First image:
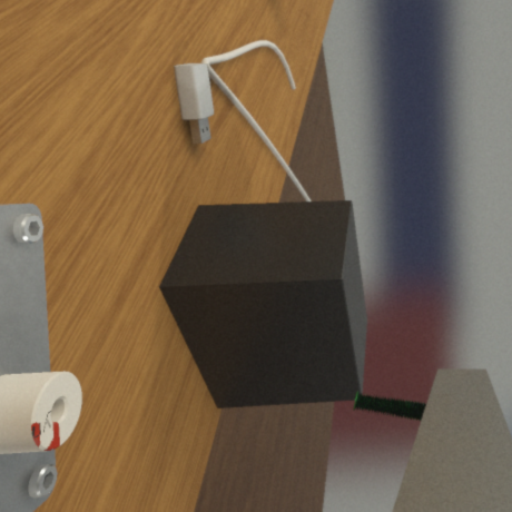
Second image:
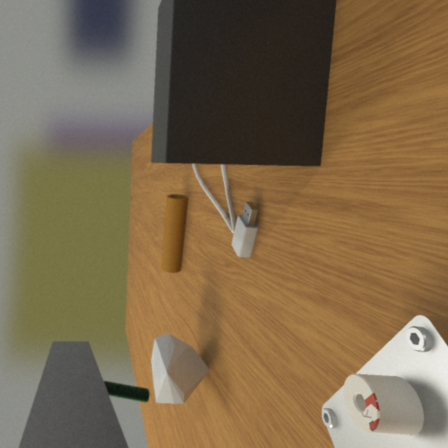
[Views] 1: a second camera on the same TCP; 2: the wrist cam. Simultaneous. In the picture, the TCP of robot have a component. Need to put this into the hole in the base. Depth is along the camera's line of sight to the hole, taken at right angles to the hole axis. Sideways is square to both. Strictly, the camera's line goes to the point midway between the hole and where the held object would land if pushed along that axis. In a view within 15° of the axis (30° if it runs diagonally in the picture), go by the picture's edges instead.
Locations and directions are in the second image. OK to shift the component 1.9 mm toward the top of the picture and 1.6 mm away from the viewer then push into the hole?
Not yet. Swing the component's tail end 6° toward the bottom of the picture and 12° away from the viewer, pivoting on its leading end. Then make that move, and slide it straight in.
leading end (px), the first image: (354,401)
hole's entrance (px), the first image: (59,410)
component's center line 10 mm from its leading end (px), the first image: (401,408)
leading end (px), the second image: (147,395)
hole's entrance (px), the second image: (359,401)
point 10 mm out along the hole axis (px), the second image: (322,399)
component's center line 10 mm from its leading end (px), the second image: (114,389)
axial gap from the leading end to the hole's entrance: 60.4 mm
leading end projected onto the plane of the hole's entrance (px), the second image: (364,409)
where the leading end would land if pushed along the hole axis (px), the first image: (52,419)
